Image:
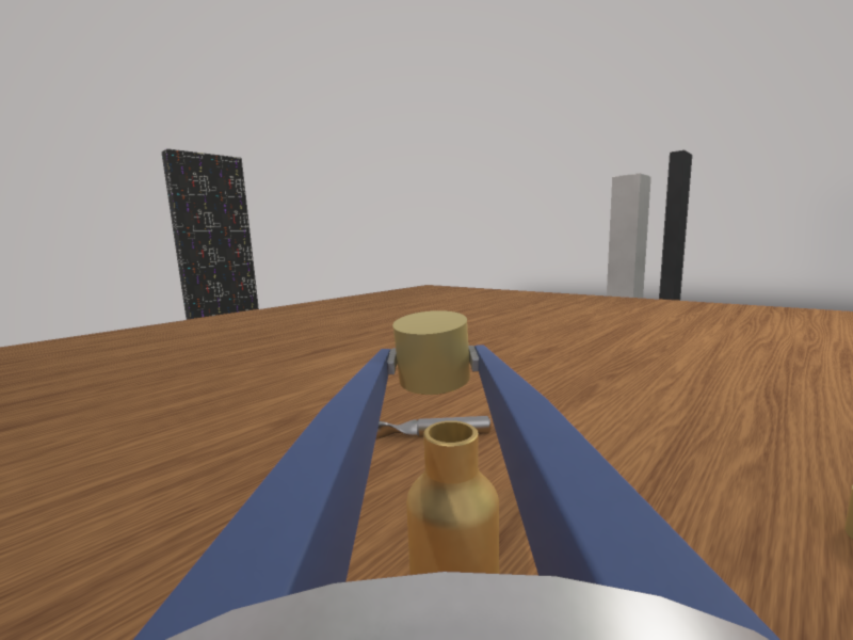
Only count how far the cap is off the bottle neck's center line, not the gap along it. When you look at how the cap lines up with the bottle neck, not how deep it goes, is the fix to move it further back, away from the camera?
No

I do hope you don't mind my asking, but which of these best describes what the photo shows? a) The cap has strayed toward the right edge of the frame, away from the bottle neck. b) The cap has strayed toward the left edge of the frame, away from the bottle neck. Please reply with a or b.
b

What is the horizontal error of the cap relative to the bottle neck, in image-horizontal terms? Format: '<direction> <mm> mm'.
left 5 mm

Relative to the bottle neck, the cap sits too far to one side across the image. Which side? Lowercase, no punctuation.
left

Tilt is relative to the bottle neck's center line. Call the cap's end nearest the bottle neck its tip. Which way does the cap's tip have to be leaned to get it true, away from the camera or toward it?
Toward

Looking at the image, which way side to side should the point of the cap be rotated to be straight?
Left

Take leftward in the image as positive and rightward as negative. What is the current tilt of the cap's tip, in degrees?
-2.7°

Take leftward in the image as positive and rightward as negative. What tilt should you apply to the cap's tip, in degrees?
2.7°
